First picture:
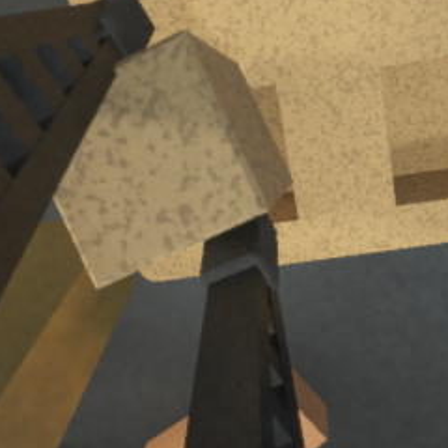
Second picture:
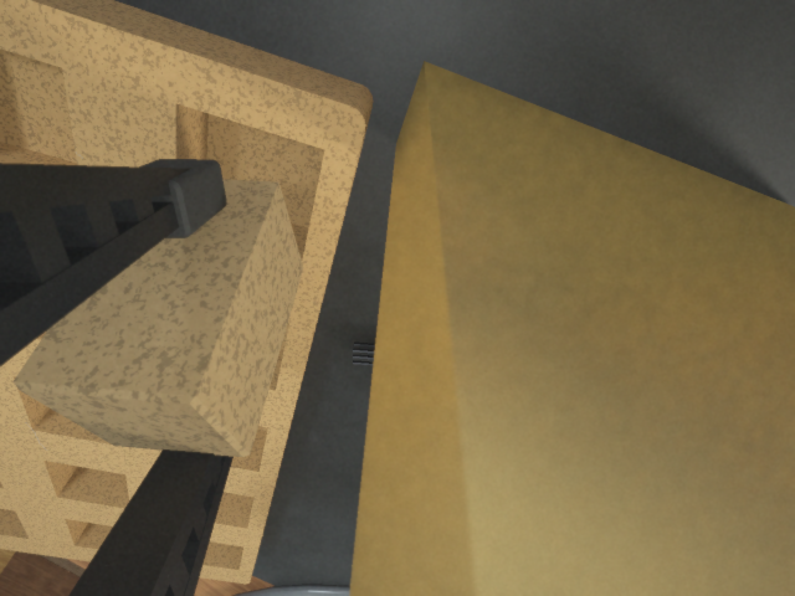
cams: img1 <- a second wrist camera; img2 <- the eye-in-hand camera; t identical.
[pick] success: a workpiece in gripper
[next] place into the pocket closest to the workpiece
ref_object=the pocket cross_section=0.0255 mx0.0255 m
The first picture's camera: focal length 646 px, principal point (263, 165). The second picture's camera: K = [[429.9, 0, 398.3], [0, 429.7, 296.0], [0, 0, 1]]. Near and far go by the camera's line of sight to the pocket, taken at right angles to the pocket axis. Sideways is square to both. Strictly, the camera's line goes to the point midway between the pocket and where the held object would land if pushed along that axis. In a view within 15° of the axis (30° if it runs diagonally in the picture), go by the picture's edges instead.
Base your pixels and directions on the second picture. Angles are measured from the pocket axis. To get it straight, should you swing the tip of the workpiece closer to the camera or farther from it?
farther
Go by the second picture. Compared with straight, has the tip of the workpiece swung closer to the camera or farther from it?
closer
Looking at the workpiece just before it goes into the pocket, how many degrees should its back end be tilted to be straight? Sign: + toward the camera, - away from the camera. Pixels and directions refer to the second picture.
+14°
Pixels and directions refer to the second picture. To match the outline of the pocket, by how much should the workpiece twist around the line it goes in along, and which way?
Clockwise, 17°.
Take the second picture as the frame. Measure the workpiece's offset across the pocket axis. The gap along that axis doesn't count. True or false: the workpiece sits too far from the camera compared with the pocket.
True
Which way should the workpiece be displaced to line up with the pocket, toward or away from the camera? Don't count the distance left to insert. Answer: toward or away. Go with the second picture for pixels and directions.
toward
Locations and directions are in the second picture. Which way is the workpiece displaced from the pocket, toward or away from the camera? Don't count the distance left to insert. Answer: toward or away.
away
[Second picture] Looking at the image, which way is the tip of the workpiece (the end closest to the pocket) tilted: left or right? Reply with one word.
left
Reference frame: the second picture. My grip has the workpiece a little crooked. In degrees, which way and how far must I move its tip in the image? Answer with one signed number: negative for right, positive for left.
-8°
